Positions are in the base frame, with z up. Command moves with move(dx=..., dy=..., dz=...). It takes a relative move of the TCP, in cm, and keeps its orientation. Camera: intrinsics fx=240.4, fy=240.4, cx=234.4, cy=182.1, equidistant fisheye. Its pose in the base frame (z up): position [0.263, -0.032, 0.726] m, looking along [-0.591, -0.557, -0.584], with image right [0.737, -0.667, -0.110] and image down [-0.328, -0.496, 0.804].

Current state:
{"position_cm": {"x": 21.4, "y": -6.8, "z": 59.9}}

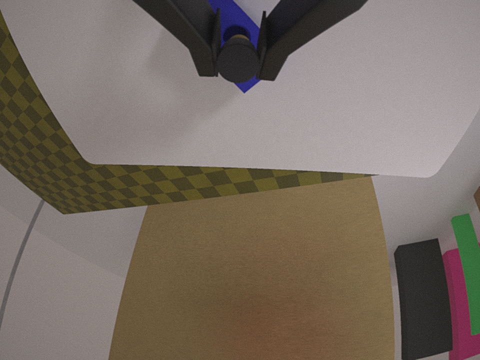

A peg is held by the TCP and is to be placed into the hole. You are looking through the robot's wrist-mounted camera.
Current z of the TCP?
59.9

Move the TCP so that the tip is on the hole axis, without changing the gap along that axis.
move(dx=0.1, dy=0.4, dz=0.0)
